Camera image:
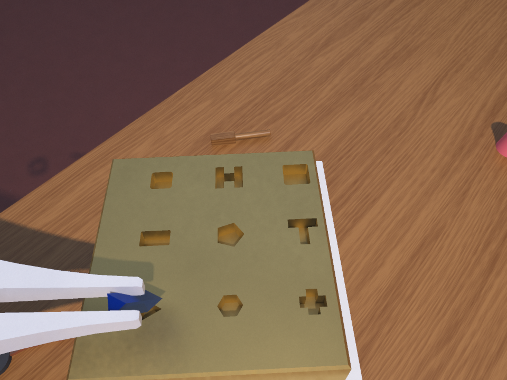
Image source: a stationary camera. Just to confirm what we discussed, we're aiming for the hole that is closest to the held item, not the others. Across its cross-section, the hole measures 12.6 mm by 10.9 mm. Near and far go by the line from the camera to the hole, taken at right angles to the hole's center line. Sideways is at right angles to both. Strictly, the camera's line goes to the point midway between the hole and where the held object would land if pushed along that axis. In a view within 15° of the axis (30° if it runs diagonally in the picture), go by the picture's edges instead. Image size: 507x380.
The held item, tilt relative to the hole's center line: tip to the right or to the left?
Right
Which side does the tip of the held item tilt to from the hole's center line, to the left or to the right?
Right
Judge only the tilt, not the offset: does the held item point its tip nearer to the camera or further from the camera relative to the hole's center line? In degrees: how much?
12° further
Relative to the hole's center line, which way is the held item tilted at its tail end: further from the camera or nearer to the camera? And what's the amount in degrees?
12° nearer
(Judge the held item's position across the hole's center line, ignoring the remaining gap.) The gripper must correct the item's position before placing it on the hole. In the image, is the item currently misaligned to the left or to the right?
To the right
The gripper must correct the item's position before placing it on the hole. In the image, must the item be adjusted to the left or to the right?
To the left
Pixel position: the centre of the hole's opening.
[146, 309]
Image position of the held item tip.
[151, 300]
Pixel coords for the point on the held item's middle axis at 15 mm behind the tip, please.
[132, 302]
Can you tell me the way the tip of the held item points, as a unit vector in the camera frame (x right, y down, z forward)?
[0.35, 0.15, 0.92]
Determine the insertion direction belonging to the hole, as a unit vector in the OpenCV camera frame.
[0.02, 0.61, 0.79]
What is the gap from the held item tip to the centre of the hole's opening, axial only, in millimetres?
10.7
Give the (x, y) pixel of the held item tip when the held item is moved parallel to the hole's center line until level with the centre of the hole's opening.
[156, 308]
